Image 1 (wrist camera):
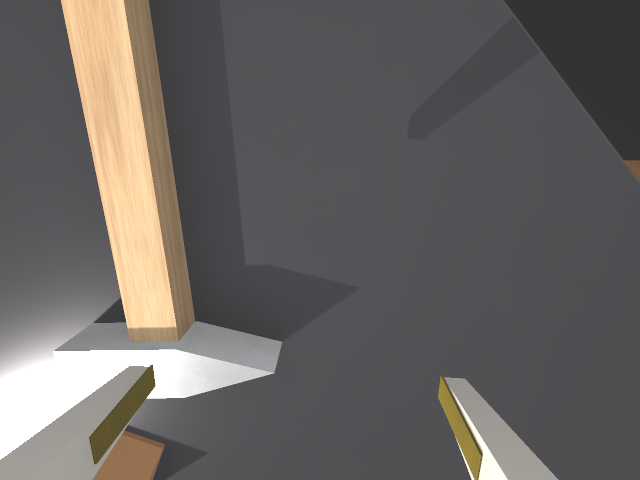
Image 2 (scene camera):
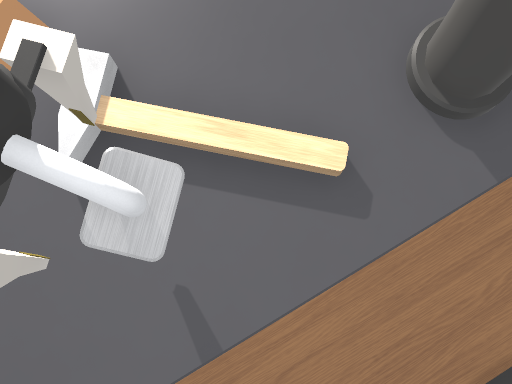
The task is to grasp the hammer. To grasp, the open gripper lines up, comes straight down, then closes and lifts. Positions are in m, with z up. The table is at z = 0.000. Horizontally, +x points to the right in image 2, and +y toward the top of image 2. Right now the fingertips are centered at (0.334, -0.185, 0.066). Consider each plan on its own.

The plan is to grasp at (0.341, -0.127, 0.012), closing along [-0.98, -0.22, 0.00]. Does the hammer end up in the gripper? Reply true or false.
false

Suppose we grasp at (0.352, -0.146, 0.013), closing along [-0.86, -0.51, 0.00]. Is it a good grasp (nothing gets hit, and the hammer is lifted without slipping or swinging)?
No
